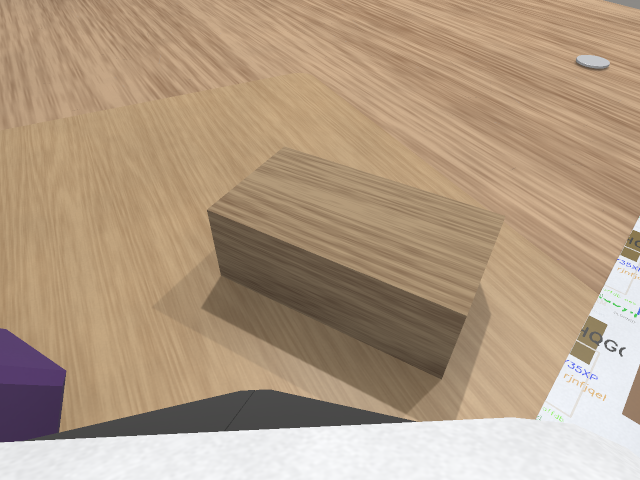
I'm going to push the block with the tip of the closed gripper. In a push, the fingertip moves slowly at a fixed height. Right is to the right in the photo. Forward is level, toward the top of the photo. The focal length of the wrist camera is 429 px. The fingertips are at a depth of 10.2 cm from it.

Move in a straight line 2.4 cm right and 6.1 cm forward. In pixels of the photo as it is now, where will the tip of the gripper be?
(345, 237)

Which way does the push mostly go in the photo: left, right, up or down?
up

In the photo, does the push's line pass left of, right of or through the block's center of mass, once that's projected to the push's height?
Through it

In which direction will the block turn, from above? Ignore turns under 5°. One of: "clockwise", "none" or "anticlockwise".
none

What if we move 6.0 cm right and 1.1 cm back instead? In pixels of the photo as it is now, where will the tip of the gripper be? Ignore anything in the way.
(522, 461)

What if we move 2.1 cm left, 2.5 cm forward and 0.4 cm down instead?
(194, 331)

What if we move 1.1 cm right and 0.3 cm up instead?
(303, 403)

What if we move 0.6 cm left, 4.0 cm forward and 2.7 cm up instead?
(240, 212)

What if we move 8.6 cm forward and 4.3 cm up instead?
(274, 83)
